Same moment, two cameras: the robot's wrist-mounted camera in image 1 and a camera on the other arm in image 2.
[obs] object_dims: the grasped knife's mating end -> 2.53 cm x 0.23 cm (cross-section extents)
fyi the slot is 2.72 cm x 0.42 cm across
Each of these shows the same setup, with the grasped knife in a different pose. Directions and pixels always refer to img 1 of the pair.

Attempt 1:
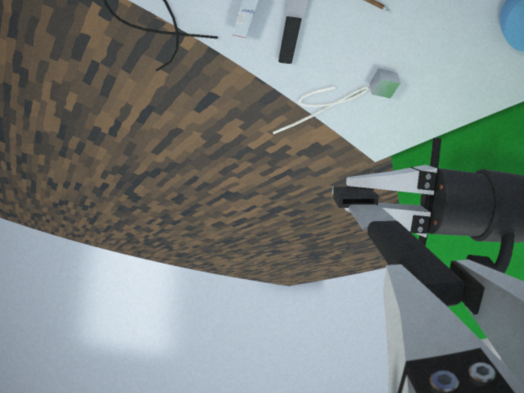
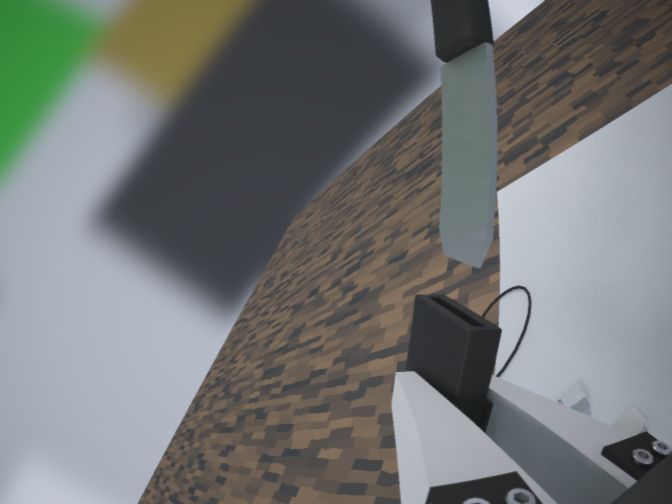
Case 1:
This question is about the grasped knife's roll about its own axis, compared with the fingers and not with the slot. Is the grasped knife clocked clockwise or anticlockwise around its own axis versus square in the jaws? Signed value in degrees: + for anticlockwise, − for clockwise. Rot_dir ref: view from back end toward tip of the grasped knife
0
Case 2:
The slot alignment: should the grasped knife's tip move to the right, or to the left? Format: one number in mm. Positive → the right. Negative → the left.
0.0

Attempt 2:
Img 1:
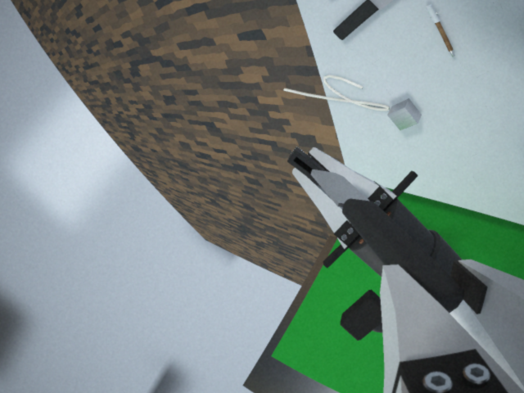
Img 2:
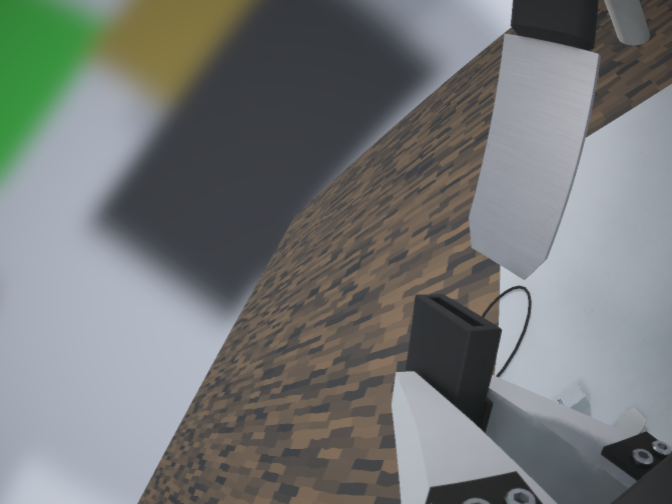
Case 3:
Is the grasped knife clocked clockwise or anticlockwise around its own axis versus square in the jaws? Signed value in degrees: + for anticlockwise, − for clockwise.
-14
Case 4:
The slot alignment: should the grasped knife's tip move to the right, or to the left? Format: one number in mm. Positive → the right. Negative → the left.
-11.1

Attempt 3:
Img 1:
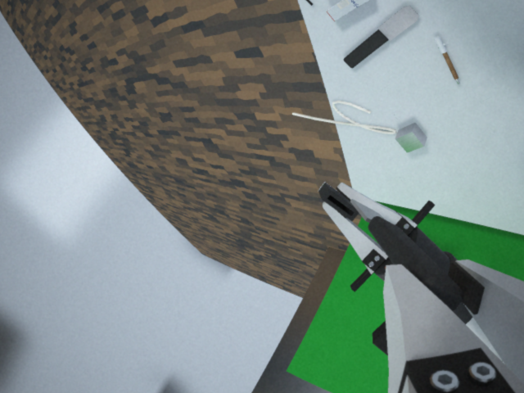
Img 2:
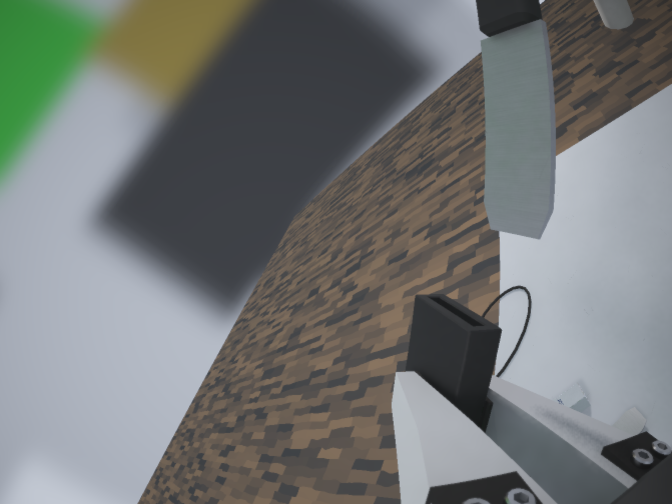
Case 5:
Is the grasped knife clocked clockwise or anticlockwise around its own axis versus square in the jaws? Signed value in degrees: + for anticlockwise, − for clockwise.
-28
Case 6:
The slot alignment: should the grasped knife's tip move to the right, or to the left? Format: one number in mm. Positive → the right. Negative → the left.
-13.6
